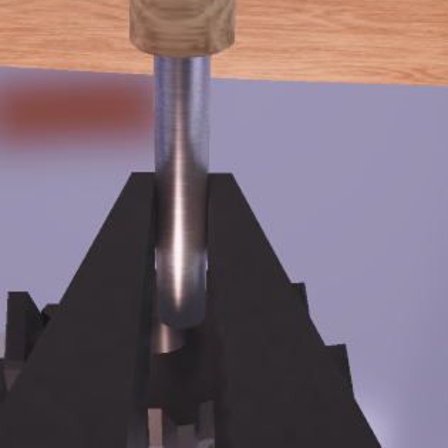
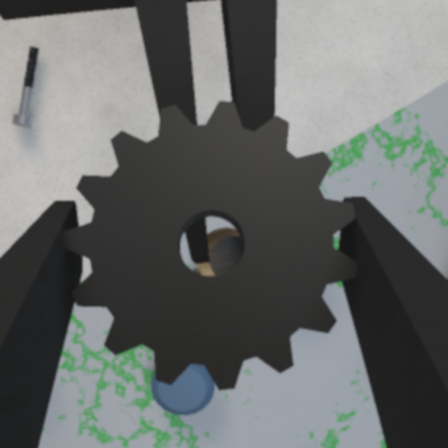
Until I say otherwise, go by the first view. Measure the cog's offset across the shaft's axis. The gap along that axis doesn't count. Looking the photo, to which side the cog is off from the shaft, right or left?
Left

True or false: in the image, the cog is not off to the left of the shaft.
False

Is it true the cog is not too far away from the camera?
Yes

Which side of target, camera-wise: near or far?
Near.

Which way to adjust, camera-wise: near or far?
Far.

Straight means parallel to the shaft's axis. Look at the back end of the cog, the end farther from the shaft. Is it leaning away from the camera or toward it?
Toward it

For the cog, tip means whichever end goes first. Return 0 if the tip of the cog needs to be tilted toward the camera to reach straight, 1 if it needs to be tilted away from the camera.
0
